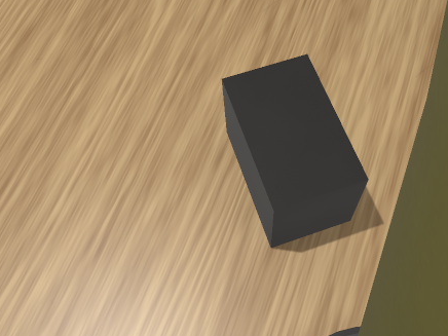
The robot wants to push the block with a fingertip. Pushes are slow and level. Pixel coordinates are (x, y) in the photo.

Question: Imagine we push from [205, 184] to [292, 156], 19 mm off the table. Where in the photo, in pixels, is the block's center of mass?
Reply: [288, 152]

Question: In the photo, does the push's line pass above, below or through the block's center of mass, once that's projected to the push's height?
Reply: Through it

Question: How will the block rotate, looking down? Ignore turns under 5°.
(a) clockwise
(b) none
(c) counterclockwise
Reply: b
